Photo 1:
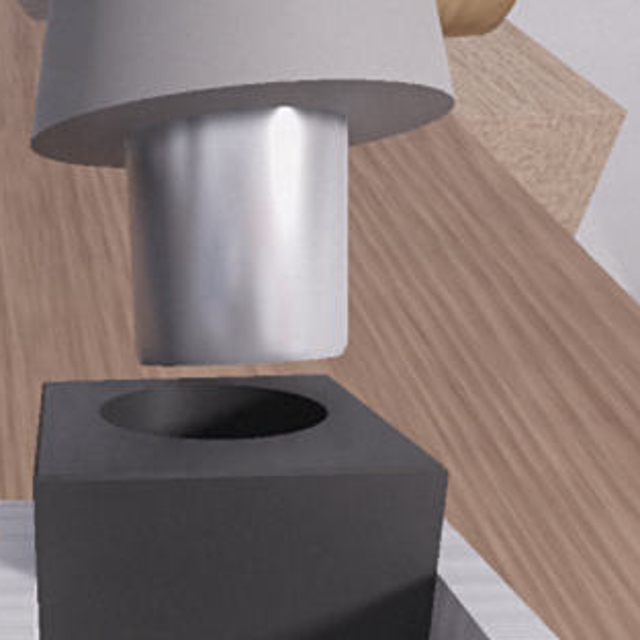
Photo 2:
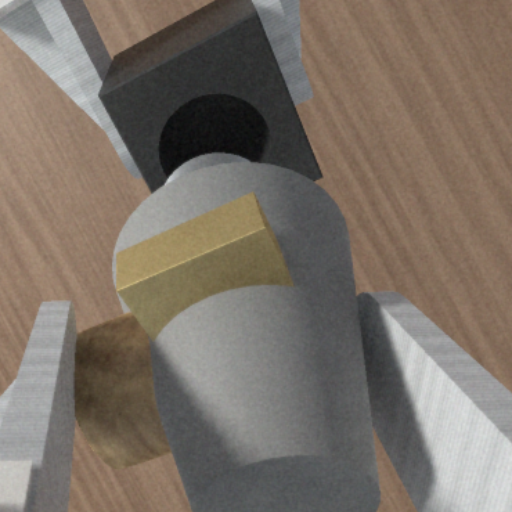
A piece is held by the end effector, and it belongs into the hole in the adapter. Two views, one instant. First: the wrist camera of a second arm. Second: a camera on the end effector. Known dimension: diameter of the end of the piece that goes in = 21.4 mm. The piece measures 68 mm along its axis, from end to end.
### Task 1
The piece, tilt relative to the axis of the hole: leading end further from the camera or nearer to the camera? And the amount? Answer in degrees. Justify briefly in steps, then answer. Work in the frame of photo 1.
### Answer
If it were straight, the piece would be seen about 79° from end-on
It's seen about 87° from end-on
Its tail end leans 87 - 79 = 8° further from the camera, so its leading end points nearer to the camera
Final answer: Nearer, 8°

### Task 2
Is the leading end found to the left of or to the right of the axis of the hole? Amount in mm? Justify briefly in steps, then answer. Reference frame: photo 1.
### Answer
Leading end at x=238, y=359, hole at x=211, y=409
Gap along the axis ≈ 3.1 mm
Pushed straight in, it lands at x=237, y=389
Its miss has a component of 25.6 px to the right
Scale that way ≈ 10.17 px/mm
Offset = 25.6 / 10.17 = 2.5 mm
Final answer: Right, 2.5 mm

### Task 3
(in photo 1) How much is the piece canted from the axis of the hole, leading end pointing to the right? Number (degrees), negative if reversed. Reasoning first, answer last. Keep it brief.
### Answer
Leading end at x=238, y=359
30 mm back along its center line: x=231, y=44
If it were straight, that would be at x=251, y=33
The difference has a component of 18.9 px to the left
At about 10.83 px/mm, that's 18.9 / 10.83 = 1.7 mm
Its tail end leans asin(1.7 / 30) = 3° that way, so its leading end points to the right
Final answer: +3

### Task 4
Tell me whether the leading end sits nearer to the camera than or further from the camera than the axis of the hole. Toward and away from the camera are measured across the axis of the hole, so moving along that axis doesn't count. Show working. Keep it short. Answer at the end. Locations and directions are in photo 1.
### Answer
Photo 1: leading end at x=238, y=359, hole at x=211, y=409
Photo 2: leading end at x=213, y=199, hole at x=214, y=149
Let g be the gap along the axis, d the offset away from photo 1's camera, and s the offset to the right in photo 1
s ≈ 2.5 mm
In photo 1 it looks 5.1 mm out along the axis: 0.97 g + 0.24 d = 5.1
In photo 2 it looks 9.5 mm out along the axis: 0.35 g + 0.92 d + 0.15 s = 9.5
Solving: g = 3.1 mm, d = 8.7 mm
Final answer: Further
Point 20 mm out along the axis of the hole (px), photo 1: x=217, y=187
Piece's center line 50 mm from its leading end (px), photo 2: x=258, y=392
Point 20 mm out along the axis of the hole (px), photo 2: x=218, y=192
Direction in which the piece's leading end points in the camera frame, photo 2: [0.00, -0.64, 0.77]
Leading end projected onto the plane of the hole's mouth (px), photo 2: x=212, y=192
